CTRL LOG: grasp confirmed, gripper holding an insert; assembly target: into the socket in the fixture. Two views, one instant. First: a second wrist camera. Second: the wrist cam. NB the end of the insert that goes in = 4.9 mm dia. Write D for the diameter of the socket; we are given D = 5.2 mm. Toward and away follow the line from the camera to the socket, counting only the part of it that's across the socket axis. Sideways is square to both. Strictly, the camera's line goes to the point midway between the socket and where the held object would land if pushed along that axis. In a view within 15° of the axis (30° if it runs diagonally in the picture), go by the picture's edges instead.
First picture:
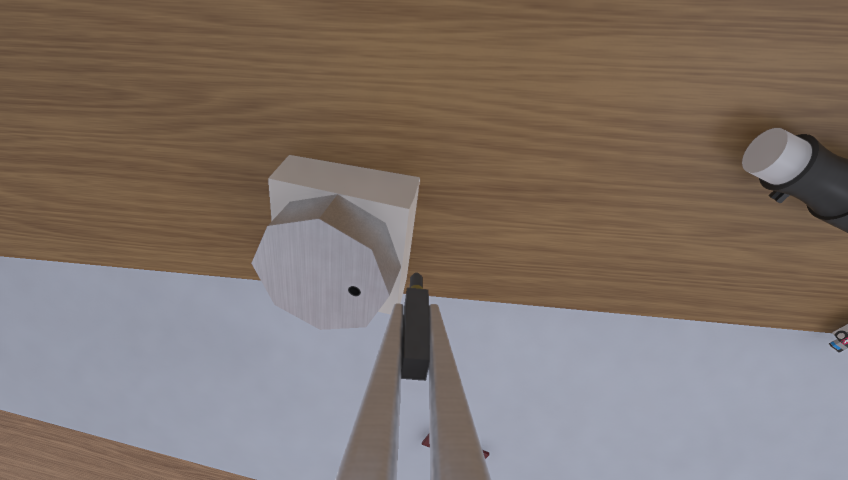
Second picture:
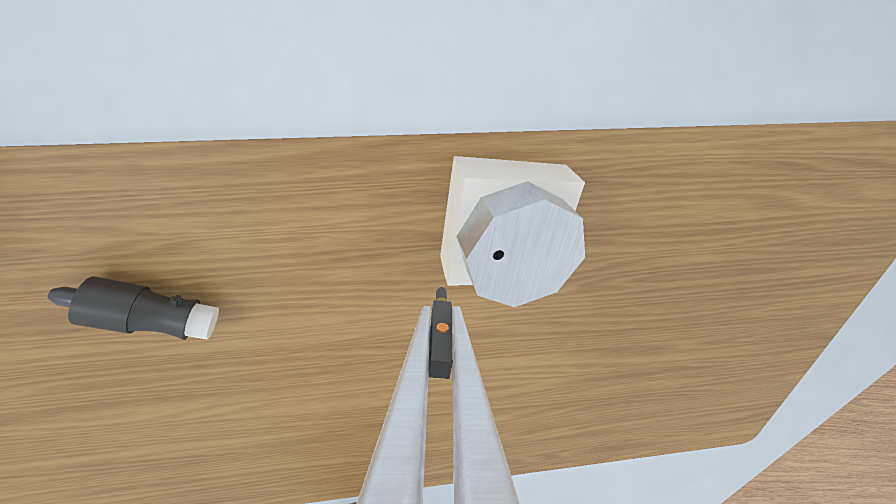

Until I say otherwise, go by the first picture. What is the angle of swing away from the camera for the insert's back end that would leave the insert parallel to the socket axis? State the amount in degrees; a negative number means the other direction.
4.3

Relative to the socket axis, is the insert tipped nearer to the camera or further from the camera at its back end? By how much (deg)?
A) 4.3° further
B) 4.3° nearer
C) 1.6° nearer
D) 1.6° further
B

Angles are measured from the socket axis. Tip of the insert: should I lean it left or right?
Right.

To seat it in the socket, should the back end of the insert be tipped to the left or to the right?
left

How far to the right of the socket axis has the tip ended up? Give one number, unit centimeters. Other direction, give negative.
2.0

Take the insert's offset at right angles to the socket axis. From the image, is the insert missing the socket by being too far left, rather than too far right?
No

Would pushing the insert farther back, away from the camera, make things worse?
No

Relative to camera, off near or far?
Near
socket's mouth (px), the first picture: [354, 291]
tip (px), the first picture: [416, 275]
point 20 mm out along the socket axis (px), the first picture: [336, 326]
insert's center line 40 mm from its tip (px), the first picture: [415, 358]
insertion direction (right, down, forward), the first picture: [0.20, -0.55, 0.81]
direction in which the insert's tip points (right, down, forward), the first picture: [0.00, -0.56, 0.83]
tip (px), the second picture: [441, 289]
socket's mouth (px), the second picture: [498, 255]
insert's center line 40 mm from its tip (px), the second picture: [440, 360]
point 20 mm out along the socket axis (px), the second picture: [514, 282]
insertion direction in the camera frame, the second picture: [-0.21, -0.55, 0.81]
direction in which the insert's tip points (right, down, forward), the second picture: [0.00, -0.56, 0.83]
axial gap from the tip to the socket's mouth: 0.2 cm
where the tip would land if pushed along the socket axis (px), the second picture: [440, 287]
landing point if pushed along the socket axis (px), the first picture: [417, 272]
